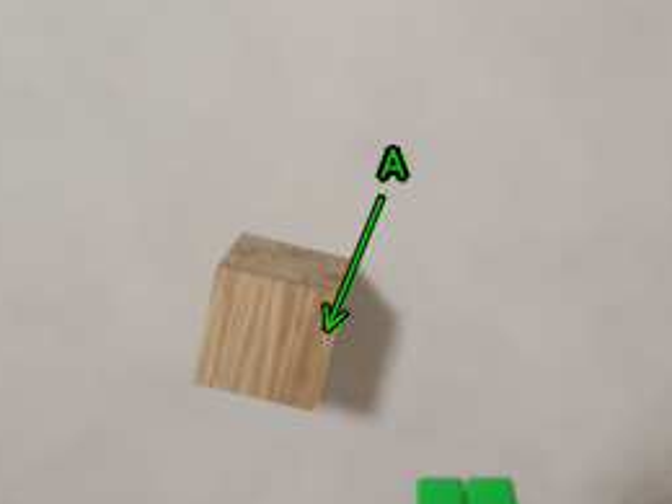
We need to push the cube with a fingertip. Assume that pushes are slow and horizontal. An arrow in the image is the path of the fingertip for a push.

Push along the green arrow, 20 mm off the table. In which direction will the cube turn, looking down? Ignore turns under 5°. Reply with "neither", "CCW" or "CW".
CW

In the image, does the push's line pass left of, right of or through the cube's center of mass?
Right of it
